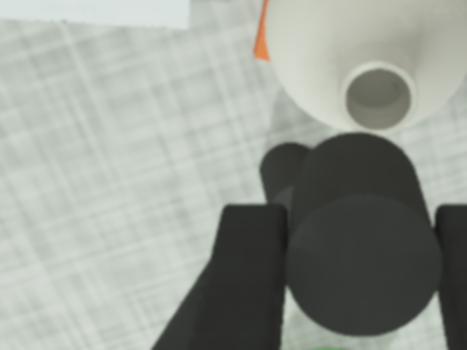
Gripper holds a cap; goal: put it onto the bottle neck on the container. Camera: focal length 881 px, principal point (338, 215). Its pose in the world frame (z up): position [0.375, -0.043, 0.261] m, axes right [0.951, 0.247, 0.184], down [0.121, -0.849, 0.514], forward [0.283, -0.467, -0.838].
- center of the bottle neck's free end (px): (378, 100)
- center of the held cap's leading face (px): (356, 192)
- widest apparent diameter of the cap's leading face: 127 px
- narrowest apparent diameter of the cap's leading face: 119 px
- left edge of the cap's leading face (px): (293, 197)
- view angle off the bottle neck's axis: 21°
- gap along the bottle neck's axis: 47 mm
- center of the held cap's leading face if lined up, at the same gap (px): (389, 206)
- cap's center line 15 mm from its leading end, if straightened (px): (358, 239)
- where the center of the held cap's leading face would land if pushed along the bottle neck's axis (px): (352, 88)
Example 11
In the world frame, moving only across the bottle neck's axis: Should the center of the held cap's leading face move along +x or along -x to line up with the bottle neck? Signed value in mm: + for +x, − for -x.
+6
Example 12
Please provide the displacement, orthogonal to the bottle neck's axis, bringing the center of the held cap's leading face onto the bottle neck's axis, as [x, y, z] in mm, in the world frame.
[5.7, -1.2, 1.1]
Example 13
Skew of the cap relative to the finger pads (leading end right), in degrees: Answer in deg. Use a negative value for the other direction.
-1
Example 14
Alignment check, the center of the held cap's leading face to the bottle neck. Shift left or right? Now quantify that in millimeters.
5 mm right
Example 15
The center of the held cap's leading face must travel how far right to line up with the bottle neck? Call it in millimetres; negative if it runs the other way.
+5
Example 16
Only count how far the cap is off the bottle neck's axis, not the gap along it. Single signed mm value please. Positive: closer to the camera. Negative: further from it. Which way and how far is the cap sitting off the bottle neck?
3
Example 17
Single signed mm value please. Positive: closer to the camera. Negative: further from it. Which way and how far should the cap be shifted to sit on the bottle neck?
-3
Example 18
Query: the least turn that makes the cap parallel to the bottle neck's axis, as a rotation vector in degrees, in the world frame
[7, 1, 1]
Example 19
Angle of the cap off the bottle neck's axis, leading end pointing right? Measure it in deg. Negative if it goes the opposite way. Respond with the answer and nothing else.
-1
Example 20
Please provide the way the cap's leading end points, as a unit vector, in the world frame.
[0.21, -0.13, -0.97]
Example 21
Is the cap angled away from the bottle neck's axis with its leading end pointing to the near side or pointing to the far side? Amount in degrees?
7° to the far side
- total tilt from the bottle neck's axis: 8°
